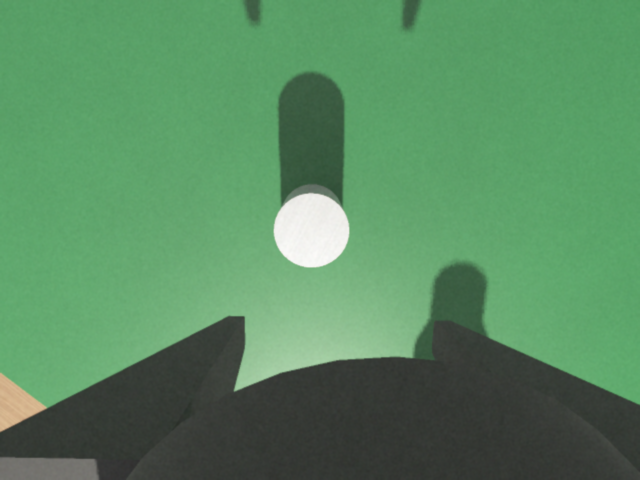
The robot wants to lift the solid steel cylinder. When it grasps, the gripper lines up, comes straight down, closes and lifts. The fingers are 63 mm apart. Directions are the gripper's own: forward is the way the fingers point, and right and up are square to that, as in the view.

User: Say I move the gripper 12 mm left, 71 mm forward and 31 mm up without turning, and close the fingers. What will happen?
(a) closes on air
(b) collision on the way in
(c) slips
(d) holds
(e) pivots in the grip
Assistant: d

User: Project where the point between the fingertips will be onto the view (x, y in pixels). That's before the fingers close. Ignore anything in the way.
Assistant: (307, 210)

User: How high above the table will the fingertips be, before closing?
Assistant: 23 mm
